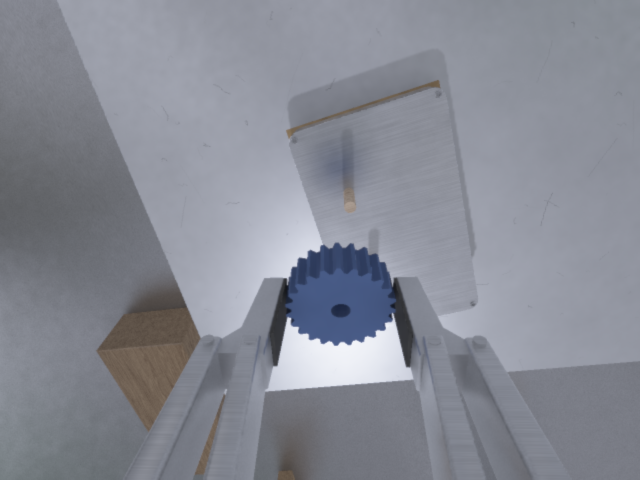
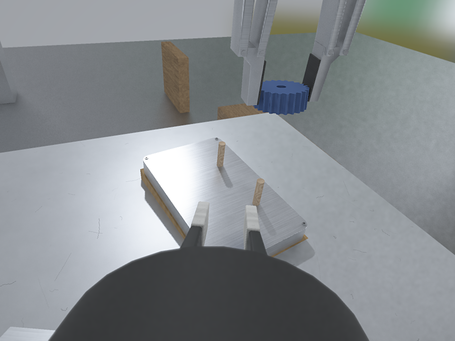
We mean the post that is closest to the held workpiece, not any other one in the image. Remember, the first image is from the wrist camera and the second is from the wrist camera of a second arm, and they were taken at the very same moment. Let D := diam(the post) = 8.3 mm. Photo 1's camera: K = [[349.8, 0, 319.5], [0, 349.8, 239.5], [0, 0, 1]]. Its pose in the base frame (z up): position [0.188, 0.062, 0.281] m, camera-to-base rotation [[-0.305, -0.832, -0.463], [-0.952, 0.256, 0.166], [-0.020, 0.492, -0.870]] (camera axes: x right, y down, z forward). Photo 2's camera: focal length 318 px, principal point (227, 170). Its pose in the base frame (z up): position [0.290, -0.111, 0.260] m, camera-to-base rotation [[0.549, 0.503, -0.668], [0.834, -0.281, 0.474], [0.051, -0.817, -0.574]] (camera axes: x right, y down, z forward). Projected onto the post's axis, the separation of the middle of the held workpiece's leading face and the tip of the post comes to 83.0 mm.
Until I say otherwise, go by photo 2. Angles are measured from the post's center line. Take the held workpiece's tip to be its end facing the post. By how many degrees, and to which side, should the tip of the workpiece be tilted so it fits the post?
7° to the left
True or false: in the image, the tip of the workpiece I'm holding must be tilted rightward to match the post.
False
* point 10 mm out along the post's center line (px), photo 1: (350, 212)
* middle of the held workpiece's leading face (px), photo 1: (339, 283)
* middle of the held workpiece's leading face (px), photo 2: (279, 105)
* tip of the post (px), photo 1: (350, 207)
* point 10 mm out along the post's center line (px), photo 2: (262, 173)
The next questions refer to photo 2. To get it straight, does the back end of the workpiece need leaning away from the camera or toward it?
Toward the camera
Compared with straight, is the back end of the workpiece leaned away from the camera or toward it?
Away from the camera
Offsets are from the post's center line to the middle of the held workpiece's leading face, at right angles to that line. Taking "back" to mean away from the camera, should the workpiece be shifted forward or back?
forward
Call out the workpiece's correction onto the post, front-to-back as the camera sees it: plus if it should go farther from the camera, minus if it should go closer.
-12 mm
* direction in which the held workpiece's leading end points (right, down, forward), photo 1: [0.01, -0.58, 0.81]
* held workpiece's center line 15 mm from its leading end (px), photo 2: (280, 89)
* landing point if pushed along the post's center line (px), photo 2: (264, 174)
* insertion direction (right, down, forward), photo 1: [0.04, -0.42, 0.91]
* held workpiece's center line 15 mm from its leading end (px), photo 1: (340, 305)
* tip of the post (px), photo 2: (260, 180)
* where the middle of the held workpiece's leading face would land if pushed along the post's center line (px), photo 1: (338, 220)
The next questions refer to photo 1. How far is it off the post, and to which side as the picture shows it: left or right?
9 mm to the left
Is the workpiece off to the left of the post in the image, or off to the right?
It's off to the left.
